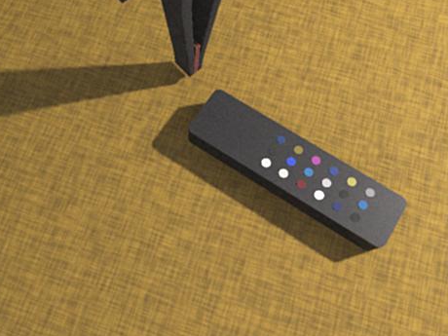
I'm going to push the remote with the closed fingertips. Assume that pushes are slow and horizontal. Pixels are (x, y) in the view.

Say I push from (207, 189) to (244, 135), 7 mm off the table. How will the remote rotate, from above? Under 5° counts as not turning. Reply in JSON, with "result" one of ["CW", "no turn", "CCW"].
{"result": "CW"}
